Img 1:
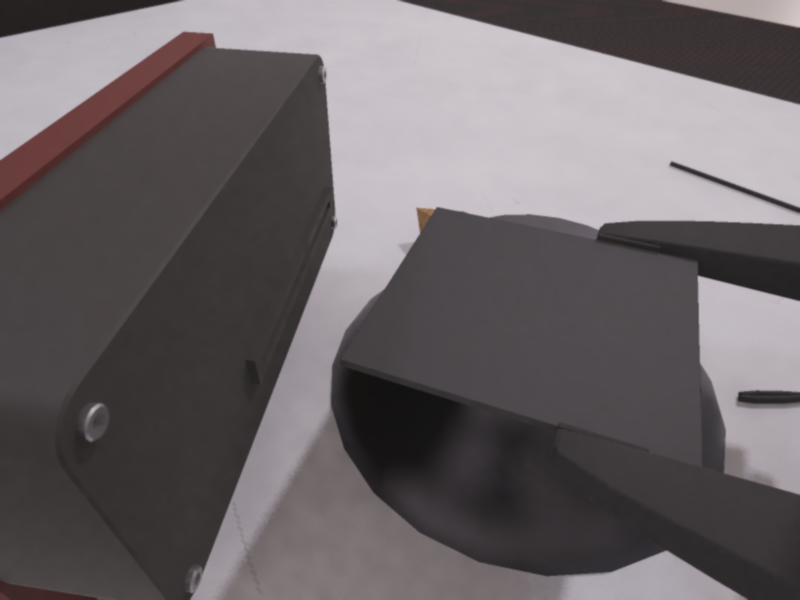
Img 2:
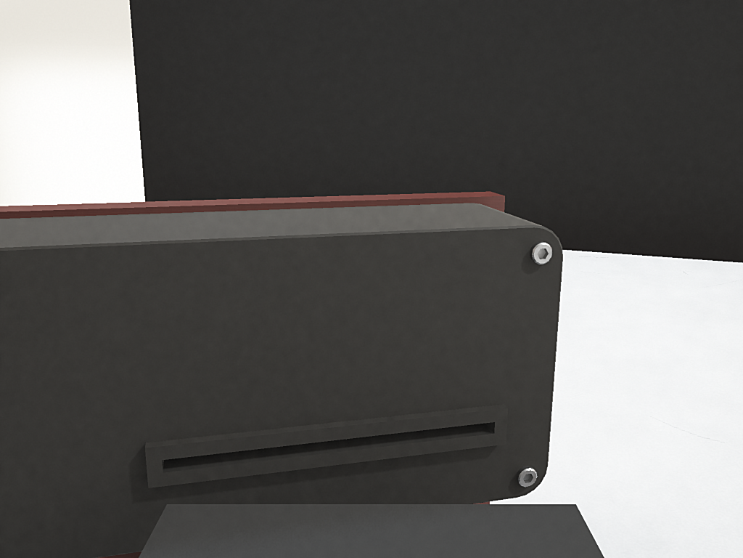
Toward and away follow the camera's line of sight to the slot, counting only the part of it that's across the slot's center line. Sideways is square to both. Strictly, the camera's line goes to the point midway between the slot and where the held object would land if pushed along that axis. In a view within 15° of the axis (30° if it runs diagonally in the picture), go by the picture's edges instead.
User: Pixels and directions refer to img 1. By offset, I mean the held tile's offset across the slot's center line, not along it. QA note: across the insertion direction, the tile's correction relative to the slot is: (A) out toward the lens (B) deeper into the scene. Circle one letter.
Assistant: B
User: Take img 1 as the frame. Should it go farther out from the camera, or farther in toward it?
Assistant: Farther out from the camera, 0.8 mm.
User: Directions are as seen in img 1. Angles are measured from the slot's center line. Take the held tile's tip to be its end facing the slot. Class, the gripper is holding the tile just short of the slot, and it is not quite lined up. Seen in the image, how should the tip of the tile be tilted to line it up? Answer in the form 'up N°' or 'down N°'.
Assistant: down 8°
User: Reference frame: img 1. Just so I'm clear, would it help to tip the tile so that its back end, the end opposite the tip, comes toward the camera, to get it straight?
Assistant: No
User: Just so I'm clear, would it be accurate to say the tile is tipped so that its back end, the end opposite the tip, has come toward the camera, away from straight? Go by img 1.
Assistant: Yes
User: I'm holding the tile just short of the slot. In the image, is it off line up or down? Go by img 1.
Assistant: up
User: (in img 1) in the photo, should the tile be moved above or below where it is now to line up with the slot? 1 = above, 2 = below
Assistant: 2
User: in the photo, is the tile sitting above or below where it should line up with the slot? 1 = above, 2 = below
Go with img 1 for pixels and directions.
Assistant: 1
